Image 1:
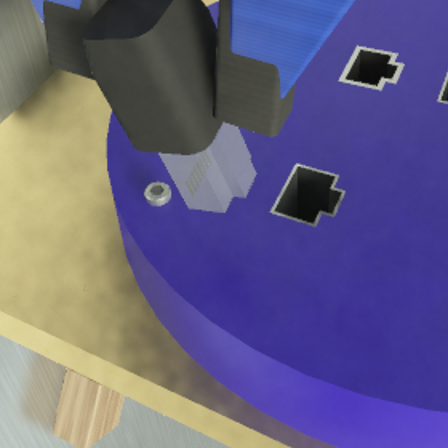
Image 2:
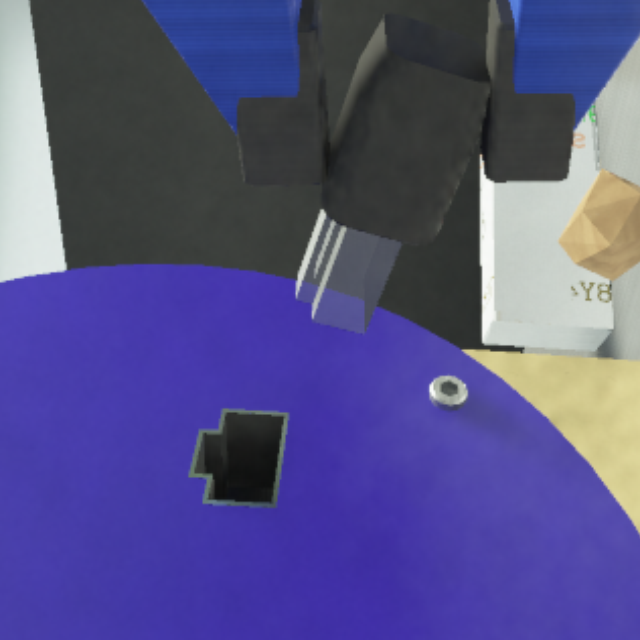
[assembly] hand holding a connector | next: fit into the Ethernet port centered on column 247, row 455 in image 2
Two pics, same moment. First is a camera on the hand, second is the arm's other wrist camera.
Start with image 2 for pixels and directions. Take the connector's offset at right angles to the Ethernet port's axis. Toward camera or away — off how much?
13.5 mm away from the camera.
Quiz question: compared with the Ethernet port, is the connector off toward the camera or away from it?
Away from it
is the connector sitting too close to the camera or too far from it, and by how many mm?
too far from the camera, 13.5 mm
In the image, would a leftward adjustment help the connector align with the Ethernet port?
Yes
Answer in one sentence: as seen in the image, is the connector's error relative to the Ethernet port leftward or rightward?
Its error is rightward.
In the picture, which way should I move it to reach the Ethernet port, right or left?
left
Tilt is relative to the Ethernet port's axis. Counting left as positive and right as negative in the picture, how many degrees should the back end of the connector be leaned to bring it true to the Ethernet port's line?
15°
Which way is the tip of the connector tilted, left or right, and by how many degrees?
Left, 15 degrees
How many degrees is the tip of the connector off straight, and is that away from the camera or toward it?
6°, toward the camera
